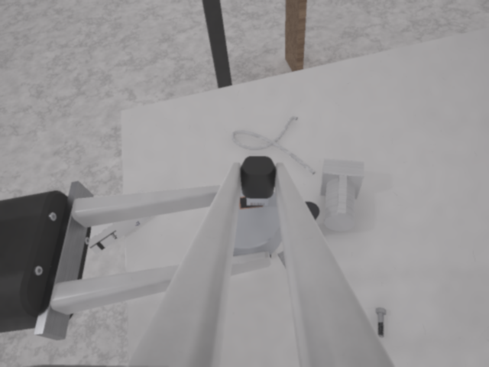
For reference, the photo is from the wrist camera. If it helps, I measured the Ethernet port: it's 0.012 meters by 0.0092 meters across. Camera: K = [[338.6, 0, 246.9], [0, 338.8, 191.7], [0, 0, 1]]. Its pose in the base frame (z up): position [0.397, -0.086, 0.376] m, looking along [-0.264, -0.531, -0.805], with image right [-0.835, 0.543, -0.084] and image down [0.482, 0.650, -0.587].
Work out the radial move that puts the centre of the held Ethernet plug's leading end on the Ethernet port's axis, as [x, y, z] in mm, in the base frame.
[3.5, -1.8, 0.0]
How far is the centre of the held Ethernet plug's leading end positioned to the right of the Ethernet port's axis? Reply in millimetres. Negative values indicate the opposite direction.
3.9
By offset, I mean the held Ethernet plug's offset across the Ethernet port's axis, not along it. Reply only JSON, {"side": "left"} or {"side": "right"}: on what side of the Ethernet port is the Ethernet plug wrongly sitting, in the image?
{"side": "right"}
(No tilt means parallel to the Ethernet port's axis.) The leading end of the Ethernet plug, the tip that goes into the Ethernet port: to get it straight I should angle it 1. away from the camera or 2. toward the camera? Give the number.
2
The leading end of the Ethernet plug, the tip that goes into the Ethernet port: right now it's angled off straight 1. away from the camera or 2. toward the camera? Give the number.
1
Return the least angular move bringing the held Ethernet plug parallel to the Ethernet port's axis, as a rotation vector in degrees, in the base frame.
[9, -2, 0]
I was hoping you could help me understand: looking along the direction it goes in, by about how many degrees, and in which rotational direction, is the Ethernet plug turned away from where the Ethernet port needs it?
7° clockwise
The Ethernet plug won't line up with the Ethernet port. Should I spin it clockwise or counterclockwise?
Spin it 7° counterclockwise.
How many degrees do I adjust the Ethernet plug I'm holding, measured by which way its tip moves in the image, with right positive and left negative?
3°
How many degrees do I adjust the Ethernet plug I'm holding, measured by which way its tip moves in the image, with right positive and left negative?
3°
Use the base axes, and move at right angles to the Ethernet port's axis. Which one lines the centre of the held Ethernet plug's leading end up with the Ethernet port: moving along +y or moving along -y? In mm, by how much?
1.8 mm -y
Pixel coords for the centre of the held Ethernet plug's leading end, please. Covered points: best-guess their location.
(257, 199)
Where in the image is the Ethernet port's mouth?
(250, 201)
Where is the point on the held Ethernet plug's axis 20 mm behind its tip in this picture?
(257, 184)
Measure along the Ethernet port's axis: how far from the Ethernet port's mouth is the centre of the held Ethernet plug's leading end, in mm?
1.1 mm
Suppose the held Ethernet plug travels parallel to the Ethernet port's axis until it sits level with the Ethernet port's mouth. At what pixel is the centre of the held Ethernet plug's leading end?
(257, 201)
